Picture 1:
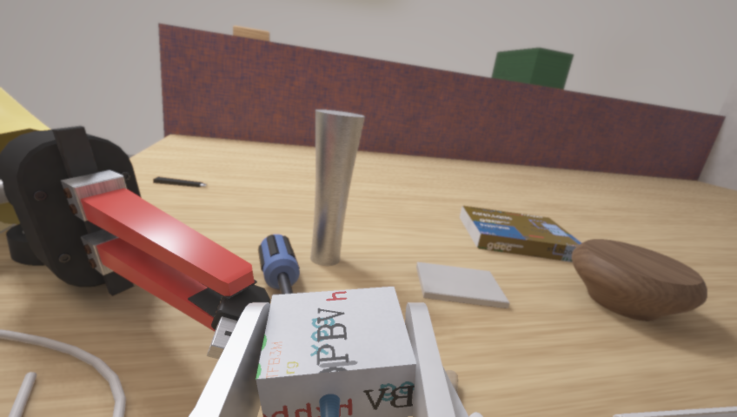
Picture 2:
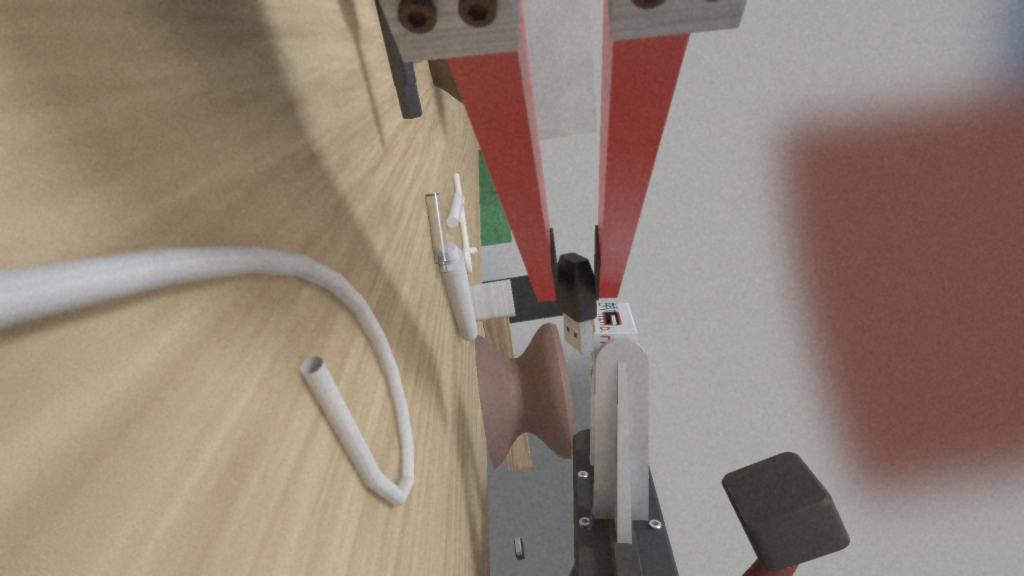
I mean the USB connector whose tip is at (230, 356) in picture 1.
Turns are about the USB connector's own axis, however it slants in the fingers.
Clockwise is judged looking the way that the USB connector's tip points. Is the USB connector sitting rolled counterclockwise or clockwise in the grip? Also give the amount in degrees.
Counterclockwise, 28°
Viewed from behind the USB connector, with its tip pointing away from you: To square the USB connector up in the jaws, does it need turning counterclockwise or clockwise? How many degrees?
Clockwise, 28°
